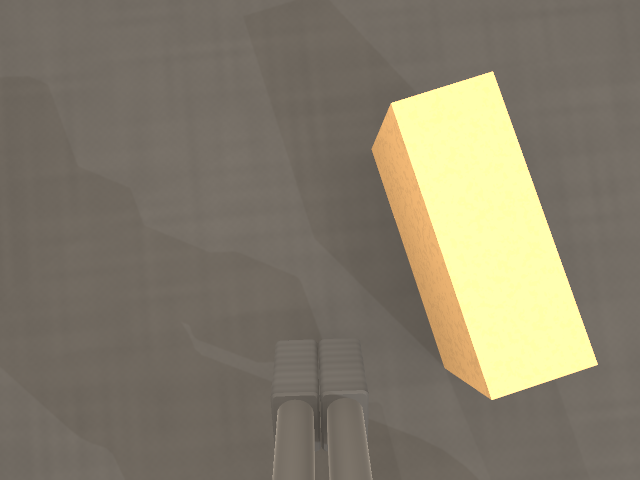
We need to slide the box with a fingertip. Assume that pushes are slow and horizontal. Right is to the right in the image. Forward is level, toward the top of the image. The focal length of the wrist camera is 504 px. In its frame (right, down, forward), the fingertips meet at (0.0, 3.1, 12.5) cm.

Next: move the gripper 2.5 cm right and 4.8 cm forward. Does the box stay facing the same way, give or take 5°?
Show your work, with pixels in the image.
The push goes from (318, 366) to (415, 177).
In the image, it goes mostly up.
The center of mass is at (465, 238). Projected to the push's height, it's at (457, 241).
The push's line passes left of the center of mass.
Pushing up, left of the center of mass, turns it clockwise.
Answer: No.

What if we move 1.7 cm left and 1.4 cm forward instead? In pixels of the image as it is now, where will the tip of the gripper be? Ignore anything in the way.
(252, 309)

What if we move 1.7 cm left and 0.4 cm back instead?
(249, 383)

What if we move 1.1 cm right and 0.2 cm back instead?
(363, 373)
